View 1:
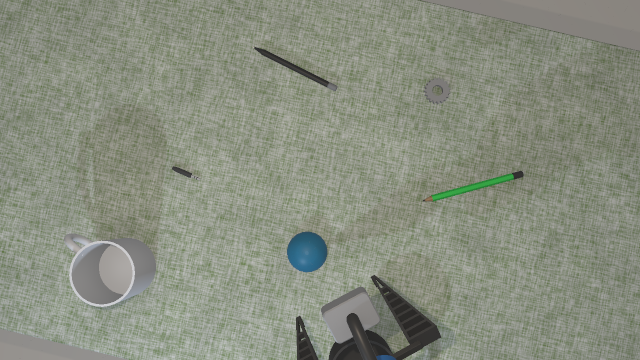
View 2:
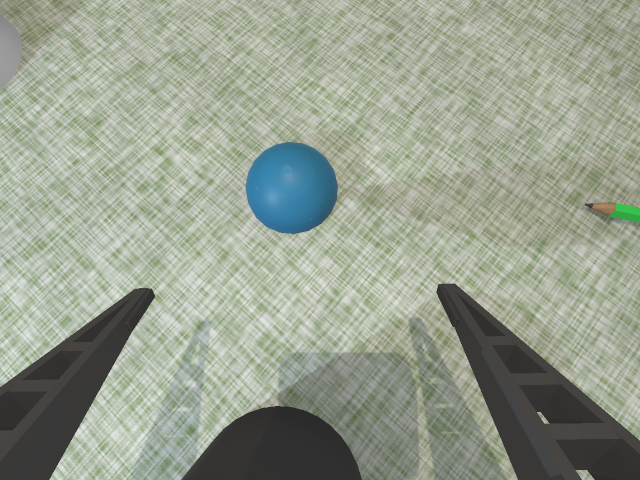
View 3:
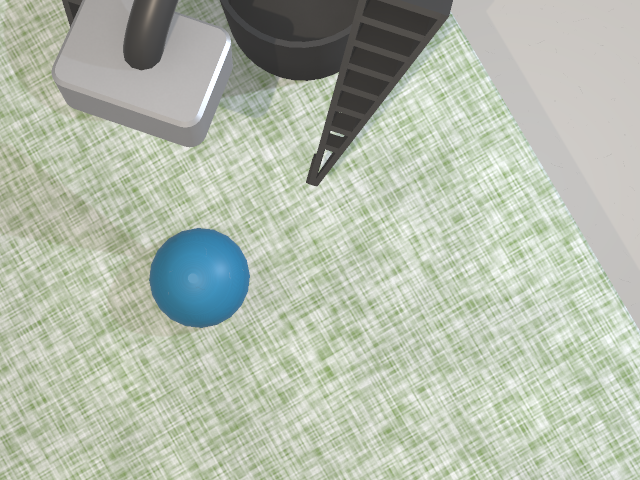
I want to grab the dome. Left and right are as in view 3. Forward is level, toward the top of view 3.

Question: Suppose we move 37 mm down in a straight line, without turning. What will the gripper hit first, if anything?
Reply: Nothing
